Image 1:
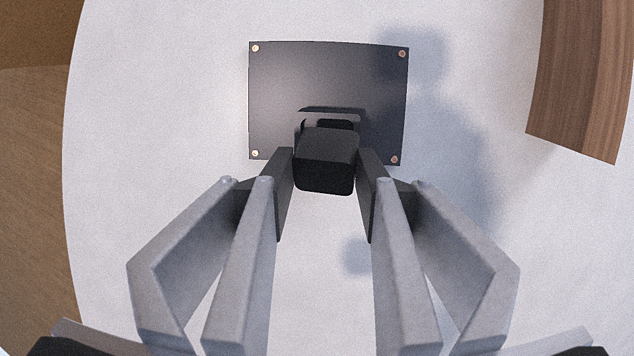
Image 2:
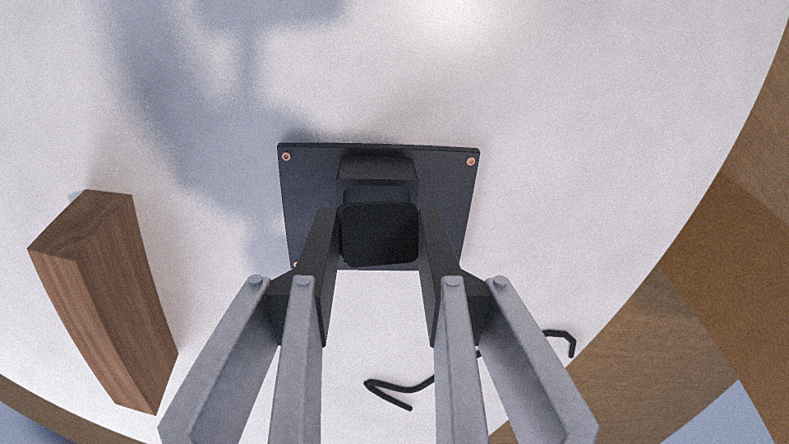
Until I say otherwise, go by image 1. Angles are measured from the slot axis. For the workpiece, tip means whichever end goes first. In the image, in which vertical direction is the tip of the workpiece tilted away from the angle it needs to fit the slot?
Up
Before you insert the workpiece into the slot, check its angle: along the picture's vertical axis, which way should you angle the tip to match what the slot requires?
Down
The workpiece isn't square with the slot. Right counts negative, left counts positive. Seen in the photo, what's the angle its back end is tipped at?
10°
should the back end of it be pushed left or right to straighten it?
right
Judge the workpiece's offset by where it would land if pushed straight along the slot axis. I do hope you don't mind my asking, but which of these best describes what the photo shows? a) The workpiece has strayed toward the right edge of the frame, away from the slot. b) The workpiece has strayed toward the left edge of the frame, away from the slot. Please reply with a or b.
a
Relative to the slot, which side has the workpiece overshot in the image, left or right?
Right
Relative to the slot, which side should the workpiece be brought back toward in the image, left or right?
Left
